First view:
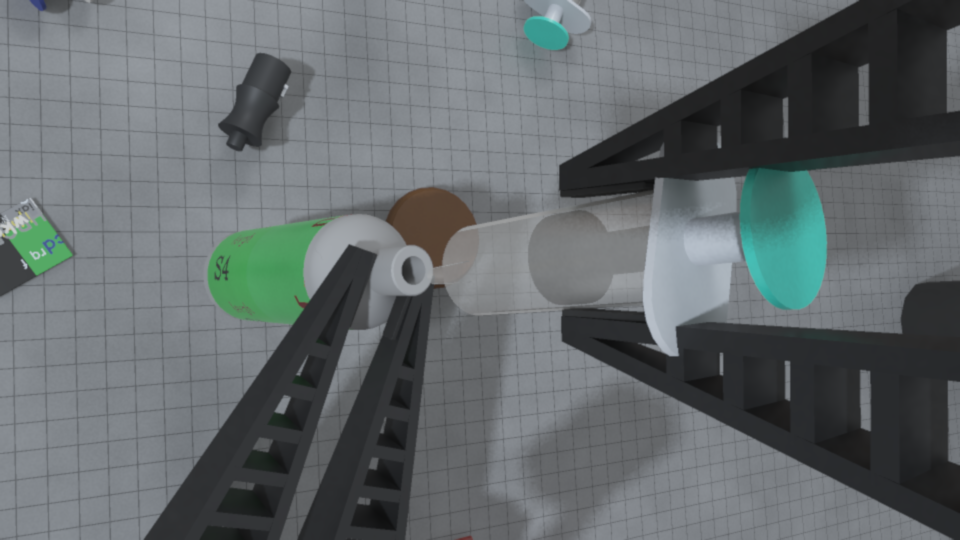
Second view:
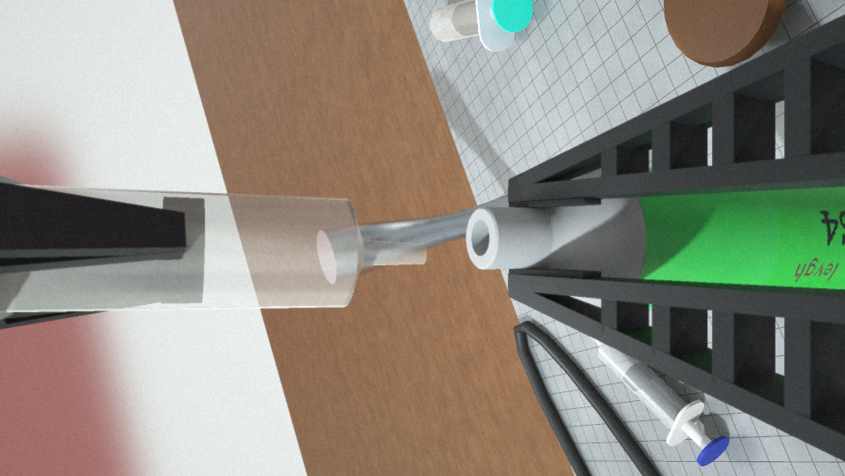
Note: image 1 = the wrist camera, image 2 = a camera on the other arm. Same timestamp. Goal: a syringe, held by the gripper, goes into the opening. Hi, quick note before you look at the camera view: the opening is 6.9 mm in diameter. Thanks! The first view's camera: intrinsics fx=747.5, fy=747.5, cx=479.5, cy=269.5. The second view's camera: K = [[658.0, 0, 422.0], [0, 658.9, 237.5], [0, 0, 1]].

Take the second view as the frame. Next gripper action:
Swing the syringe's back end 4° nearer to the camera, pivoting on its tip. Shift the syringe 2.9 mm toward the top of the picture and 2.4 mm further from the camera. Then slide it straight in.
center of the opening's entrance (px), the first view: [413, 270]
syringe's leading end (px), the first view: [434, 276]
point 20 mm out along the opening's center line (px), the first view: [465, 269]
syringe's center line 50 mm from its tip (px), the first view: [612, 253]
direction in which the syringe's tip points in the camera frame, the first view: [-0.66, 0.09, 0.75]
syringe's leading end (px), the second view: [423, 253]
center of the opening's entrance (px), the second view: [480, 238]
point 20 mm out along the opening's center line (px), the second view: [383, 238]
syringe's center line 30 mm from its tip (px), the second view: [252, 251]
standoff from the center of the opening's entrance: 13.1 mm
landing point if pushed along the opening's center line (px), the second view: [486, 253]
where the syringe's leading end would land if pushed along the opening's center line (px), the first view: [401, 276]
